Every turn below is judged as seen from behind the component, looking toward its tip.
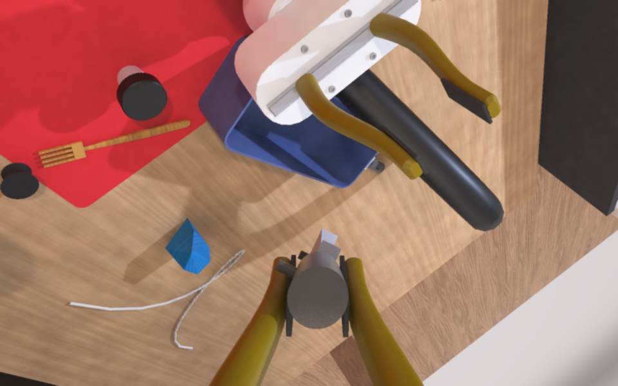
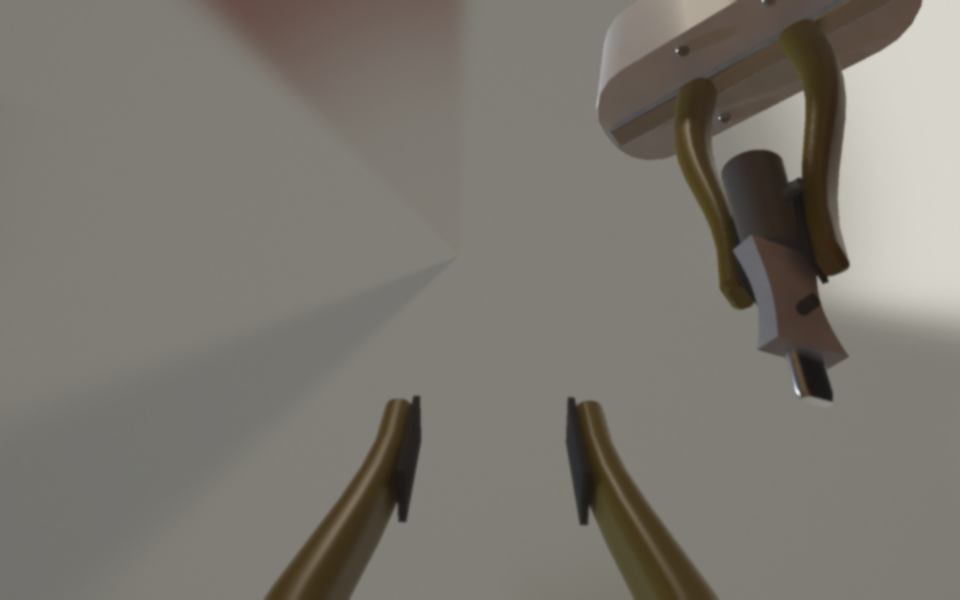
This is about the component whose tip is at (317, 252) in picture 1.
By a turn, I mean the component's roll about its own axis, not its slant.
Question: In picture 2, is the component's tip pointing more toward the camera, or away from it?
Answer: toward
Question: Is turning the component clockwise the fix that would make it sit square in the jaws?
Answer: no
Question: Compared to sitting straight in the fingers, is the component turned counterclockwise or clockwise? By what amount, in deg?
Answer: 25.1° clockwise
